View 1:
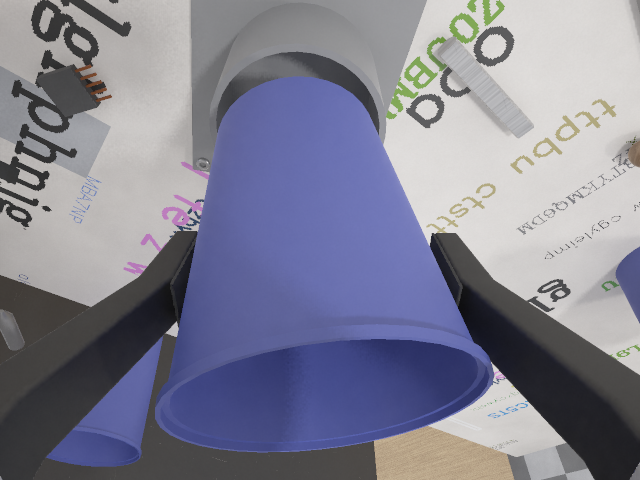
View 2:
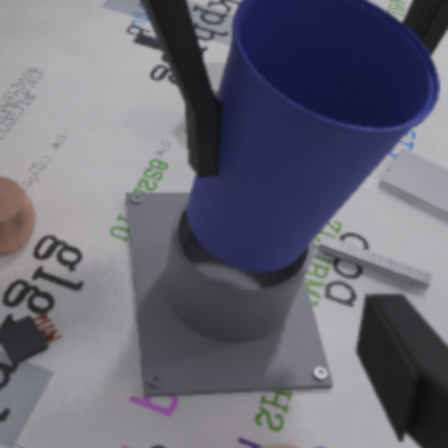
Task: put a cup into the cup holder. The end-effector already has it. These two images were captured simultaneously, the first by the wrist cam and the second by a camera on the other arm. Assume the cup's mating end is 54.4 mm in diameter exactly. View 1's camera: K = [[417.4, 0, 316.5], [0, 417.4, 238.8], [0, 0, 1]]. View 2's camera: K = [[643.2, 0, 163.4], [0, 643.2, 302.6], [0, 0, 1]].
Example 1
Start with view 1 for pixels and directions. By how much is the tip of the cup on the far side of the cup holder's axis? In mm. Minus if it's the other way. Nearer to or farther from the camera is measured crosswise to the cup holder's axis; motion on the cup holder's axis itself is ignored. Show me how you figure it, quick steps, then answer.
View 1: tip at (296, 149), cup holder at (298, 134)
View 2: tip at (247, 219), cup holder at (243, 235)
Let g be the gap along the axis, d the offset away from view 1's camera, and s the offset to the right in view 1
s ≈ -0.1 mm
In view 1 it looks 5.1 mm out along the axis: 0.52 g + 0.85 d = 5.1
In view 2 it looks 7.2 mm out along the axis: 0.67 g - 0.65 d + 0.35 s = 7.2
Solving: g = 10.4 mm, d = -0.4 mm
=> -0.4
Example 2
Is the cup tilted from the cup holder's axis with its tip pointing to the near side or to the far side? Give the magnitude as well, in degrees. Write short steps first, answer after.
If it were straight, the cup would be seen about 34° from end-on
It's seen about 39° from end-on
Its back end leans 39 - 34 = 5° to the far side, so its tip points to the near side
=> near side, 5°
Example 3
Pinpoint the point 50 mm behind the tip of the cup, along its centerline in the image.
(310, 266)
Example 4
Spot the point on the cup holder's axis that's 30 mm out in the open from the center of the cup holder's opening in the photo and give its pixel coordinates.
(294, 185)
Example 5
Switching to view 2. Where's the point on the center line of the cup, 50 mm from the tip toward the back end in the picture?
(292, 136)
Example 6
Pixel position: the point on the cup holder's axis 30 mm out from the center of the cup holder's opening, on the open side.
(257, 187)
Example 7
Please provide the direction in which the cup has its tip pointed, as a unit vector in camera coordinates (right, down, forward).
[-0.22, 0.51, 0.83]
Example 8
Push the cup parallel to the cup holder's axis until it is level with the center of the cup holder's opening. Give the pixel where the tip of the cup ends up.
(243, 234)
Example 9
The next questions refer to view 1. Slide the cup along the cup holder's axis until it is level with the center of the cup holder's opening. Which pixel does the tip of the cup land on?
(298, 133)
